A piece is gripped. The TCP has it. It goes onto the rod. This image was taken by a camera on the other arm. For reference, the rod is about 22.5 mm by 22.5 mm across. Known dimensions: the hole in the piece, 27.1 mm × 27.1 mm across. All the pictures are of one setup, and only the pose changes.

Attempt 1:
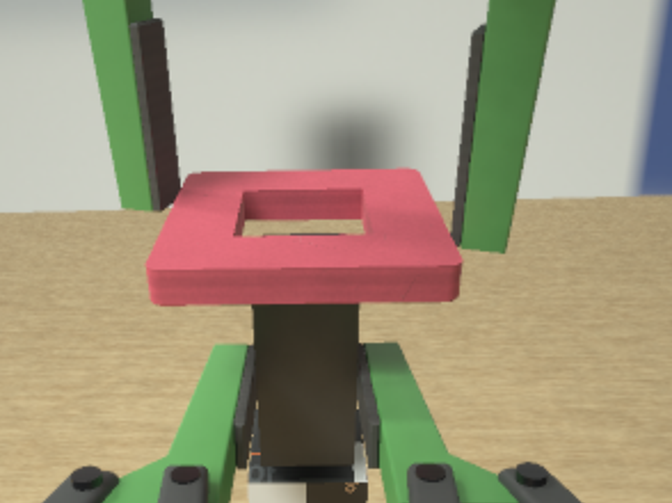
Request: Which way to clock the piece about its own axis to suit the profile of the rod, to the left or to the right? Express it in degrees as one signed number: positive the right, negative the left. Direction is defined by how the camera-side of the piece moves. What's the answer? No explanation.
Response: 0.0
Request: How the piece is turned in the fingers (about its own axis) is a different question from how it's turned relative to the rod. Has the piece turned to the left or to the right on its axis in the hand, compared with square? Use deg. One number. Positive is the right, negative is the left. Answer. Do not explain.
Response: 19.5
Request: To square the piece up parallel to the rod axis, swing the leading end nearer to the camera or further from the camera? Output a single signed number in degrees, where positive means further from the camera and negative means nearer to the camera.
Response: 0.0

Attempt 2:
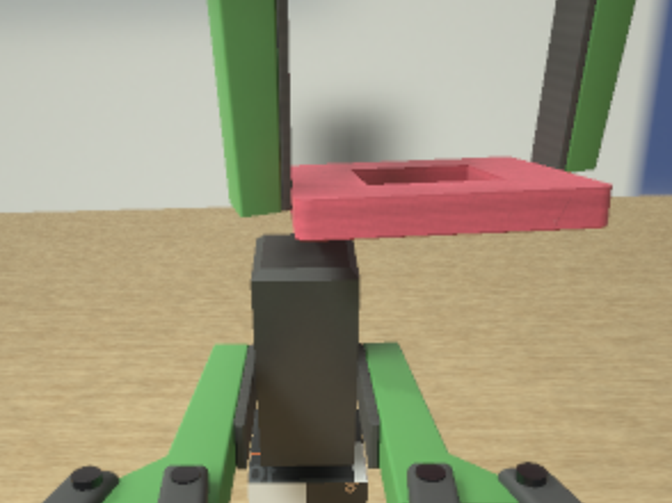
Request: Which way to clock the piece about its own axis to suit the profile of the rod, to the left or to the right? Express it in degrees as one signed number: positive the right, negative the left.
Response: -2.8
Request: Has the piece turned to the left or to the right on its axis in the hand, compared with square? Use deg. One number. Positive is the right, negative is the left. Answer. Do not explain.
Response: -16.0
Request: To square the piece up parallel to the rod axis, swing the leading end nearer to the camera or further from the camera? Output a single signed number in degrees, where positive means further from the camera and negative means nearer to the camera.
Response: 10.6

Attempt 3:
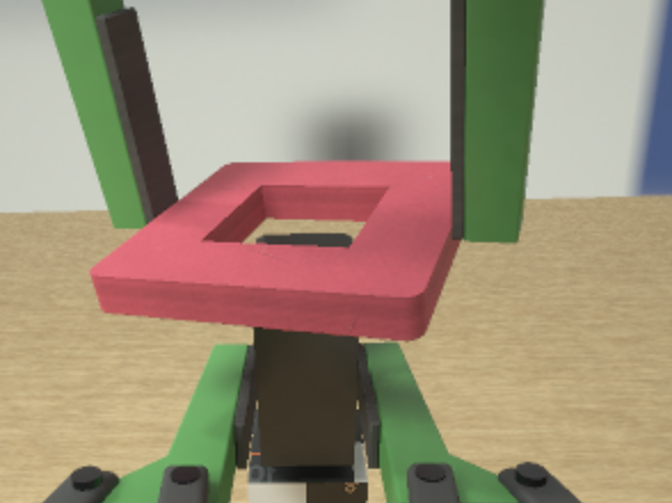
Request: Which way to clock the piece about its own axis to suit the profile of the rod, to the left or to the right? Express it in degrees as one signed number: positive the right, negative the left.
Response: 20.4
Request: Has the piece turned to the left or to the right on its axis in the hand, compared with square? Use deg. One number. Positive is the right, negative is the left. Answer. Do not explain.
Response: 0.0
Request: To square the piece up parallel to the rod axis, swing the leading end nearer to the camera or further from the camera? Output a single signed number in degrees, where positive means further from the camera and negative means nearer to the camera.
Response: -1.2
